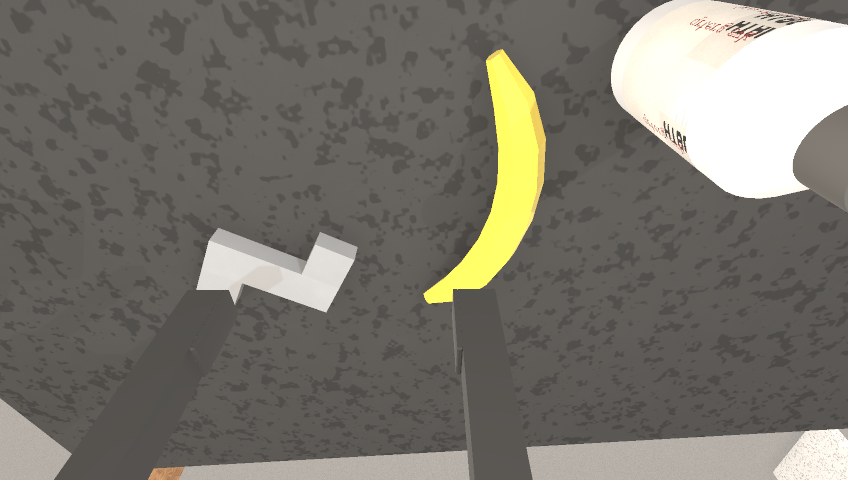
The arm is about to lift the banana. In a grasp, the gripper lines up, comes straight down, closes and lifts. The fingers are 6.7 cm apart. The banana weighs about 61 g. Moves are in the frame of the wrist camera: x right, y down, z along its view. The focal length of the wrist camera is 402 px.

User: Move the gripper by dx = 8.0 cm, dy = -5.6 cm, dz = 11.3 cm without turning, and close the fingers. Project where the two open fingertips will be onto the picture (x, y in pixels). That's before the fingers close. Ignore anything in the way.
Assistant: [460, 178] and [574, 177]

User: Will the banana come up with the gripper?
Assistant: Yes.
